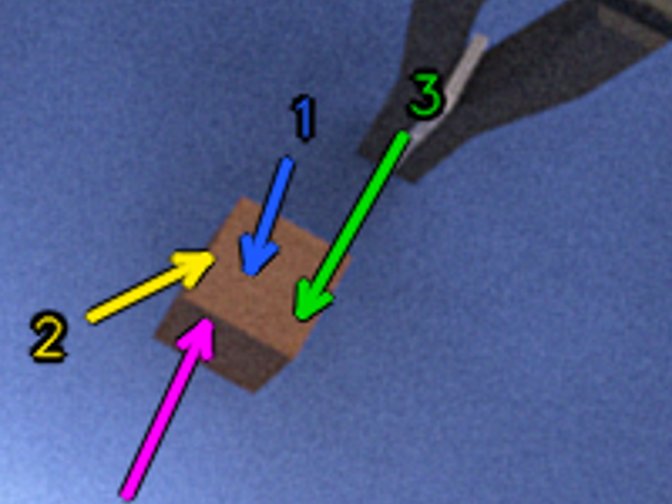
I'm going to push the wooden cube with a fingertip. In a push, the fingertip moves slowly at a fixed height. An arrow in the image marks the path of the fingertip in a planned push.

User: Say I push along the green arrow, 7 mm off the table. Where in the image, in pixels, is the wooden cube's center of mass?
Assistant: (248, 298)

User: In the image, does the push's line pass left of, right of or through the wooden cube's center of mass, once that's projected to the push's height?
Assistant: Right of it

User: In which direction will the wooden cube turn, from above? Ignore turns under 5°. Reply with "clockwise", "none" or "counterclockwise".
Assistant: clockwise
